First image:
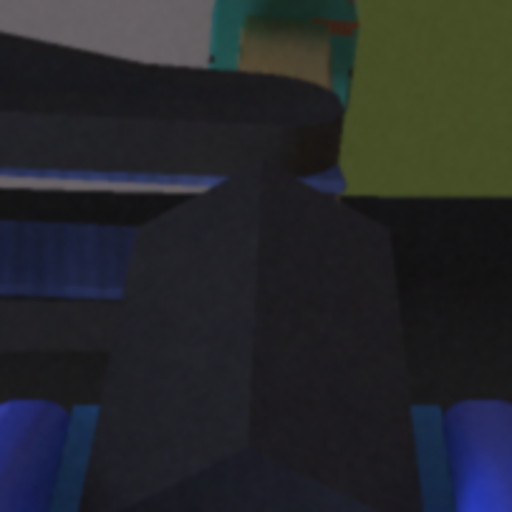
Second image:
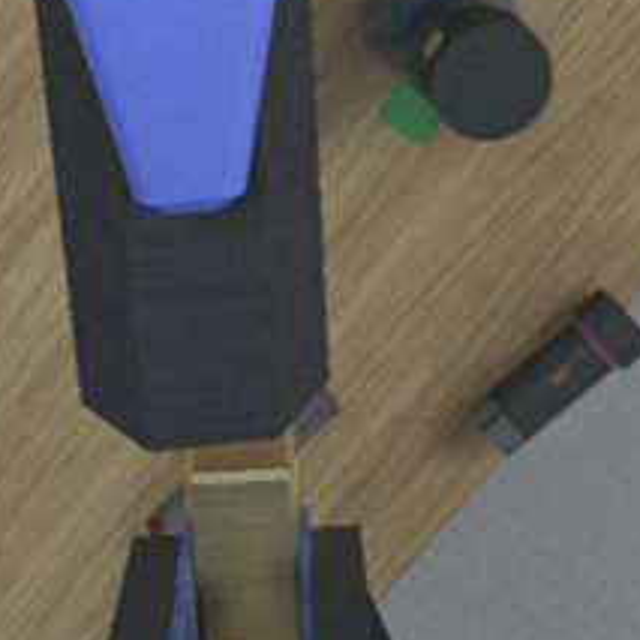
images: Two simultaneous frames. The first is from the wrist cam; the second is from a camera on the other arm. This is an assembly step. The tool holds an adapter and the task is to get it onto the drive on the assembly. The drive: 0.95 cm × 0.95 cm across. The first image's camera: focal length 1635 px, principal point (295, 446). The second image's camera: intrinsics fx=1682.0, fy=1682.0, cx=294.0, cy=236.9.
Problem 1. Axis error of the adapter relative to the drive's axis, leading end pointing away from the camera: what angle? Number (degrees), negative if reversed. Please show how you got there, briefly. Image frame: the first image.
If it were straight, the adapter would be seen about 26° from end-on
It's seen about 26° from end-on
Its rear end leans 26 - 26 = 0°
Answer: 0
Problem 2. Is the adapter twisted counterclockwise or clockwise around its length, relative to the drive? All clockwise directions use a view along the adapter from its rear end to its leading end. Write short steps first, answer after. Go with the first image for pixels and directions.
Across its leading end, its midline runs from (140, 293) to (387, 293)
Matched to the drive, that would run from (140, 281) to (385, 305)
So it's rolled about 6° counterclockwise
Answer: Counterclockwise
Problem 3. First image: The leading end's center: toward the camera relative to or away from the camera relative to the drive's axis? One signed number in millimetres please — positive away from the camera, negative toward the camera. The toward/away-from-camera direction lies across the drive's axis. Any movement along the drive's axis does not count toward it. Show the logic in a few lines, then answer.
The first image: leading end at (263, 293), drive at (276, 289)
The second image: leading end at (206, 394), drive at (239, 447)
Let g be the gap along the axis, d the offset away from the first image's camera, and s the offset to the right in the first image
s ≈ -1.0 mm
In the first image it looks 0.3 mm out along the axis: 0.43 g + 0.9 d + 0.01 s = 0.3
In the second image it looks 4.7 mm out along the axis: 0.87 g + 0.01 d + 0.5 s = 4.7
Solving: g = 6.0 mm, d = -2.5 mm
Answer: -2.5
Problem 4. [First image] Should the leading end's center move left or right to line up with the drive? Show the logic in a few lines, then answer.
Leading end at (263, 293), drive at (276, 289)
Gap along the axis ≈ 6.1 mm
Pushed straight on, it lands at (264, 260)
Its miss has a component of 12.5 px left
Scale that way ≈ 12.58 px/mm
Offset = 12.5 / 12.58 = 1.0 mm
Answer: Right
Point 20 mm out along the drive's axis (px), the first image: (273, 414)
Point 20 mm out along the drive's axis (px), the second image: (224, 239)
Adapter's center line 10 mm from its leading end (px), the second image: (197, 289)
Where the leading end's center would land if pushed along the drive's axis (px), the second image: (211, 455)
